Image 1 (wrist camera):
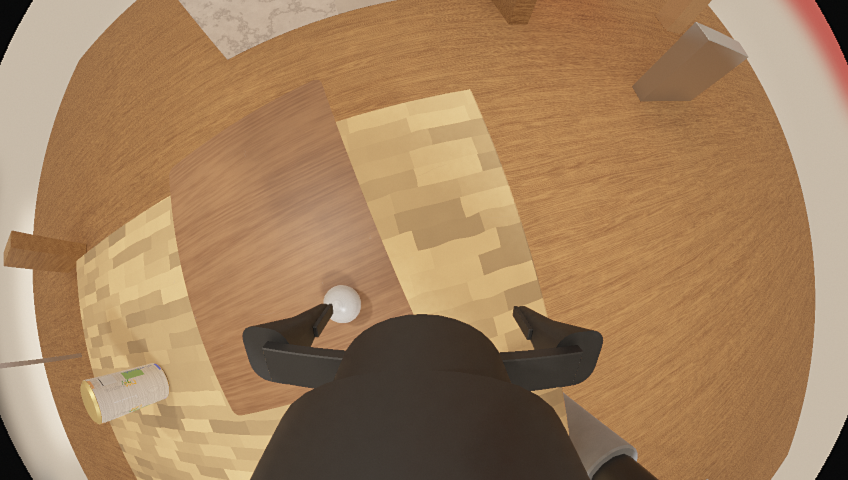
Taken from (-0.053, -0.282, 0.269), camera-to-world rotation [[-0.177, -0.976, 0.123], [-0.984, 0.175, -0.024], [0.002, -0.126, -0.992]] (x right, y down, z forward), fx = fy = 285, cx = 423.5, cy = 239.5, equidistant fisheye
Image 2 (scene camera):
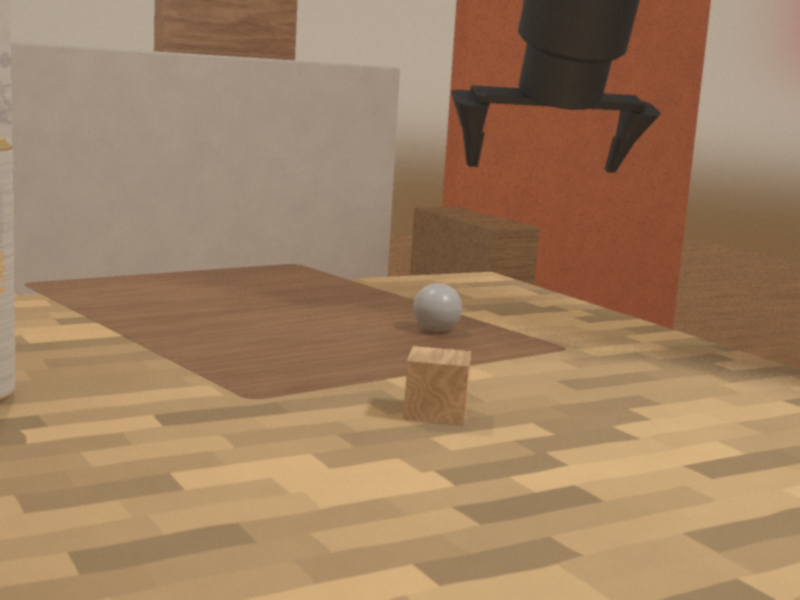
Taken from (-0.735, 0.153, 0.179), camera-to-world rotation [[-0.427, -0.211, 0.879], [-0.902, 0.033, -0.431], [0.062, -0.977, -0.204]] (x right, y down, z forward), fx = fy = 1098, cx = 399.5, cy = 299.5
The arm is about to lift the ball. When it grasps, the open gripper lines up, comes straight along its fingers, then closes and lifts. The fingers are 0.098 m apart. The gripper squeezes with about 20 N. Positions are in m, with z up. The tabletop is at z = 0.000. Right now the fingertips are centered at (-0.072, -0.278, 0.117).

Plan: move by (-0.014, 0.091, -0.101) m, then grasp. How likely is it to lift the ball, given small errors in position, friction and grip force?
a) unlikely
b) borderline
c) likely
a

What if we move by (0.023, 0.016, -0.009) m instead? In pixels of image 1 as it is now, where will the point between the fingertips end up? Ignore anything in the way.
(387, 274)

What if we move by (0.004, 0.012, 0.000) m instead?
(399, 309)

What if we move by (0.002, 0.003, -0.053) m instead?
(417, 300)

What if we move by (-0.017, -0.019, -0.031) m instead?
(456, 325)

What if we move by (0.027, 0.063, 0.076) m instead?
(215, 281)

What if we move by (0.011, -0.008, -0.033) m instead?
(431, 286)

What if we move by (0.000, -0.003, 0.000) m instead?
(427, 311)

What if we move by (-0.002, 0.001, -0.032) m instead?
(422, 309)
